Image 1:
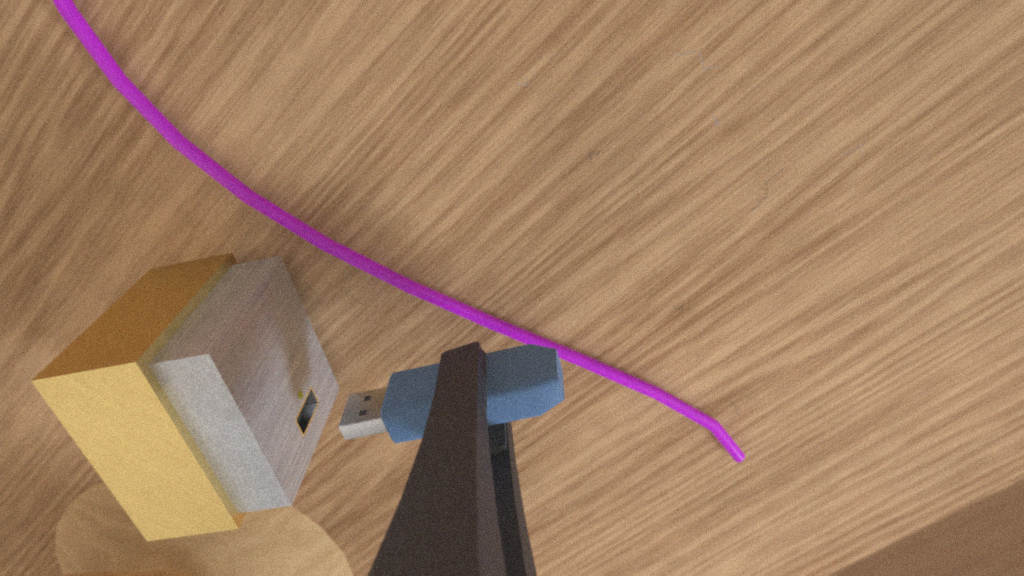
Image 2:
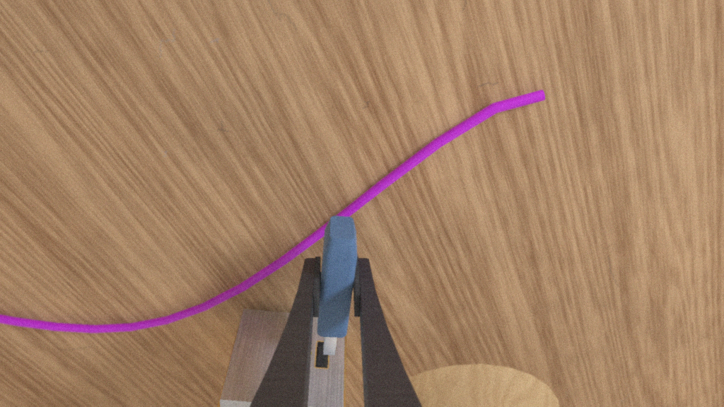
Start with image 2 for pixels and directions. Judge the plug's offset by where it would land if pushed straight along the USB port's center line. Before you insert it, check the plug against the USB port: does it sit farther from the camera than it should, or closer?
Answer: Closer
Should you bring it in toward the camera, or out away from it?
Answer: Out away from it
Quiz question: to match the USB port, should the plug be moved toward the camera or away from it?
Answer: Away from it
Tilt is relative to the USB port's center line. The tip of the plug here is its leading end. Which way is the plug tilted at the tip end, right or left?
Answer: Right
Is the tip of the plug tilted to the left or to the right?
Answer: The tip is tilted to the right.
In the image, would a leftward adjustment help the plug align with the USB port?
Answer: Yes
